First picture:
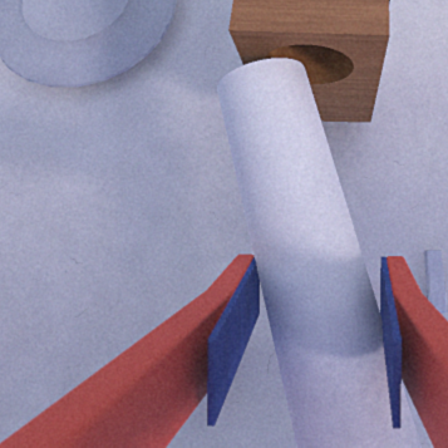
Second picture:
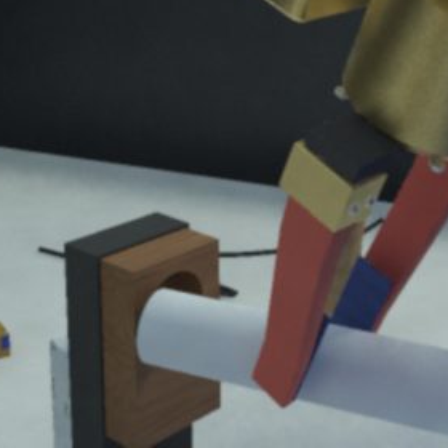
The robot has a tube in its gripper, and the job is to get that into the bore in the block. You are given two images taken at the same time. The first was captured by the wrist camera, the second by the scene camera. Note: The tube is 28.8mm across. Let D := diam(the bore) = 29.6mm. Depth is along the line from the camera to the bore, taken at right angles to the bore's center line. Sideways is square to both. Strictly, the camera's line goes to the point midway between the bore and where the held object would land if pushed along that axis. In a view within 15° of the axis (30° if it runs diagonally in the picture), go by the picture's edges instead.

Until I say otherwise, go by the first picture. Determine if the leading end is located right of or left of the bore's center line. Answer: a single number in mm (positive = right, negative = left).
-15
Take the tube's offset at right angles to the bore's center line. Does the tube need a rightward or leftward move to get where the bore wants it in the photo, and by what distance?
Rightward, 15 mm
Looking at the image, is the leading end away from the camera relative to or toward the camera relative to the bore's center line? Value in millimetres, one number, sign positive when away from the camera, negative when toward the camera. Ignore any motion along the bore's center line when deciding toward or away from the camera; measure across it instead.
+3
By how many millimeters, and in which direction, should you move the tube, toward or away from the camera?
3 mm toward the camera
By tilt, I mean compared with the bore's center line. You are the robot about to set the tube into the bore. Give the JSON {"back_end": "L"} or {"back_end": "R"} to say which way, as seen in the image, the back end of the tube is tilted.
{"back_end": "R"}
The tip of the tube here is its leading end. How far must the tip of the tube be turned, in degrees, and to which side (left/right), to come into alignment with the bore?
19 degrees, right
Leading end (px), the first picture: (262, 80)
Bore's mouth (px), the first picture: (309, 66)
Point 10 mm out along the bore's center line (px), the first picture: (307, 94)
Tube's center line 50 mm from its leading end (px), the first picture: (303, 234)
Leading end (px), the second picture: (156, 325)
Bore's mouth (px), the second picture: (176, 306)
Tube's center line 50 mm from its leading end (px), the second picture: (273, 352)
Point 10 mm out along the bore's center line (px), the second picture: (193, 314)
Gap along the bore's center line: 5 mm
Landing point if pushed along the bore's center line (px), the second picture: (147, 322)
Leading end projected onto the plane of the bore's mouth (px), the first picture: (263, 66)
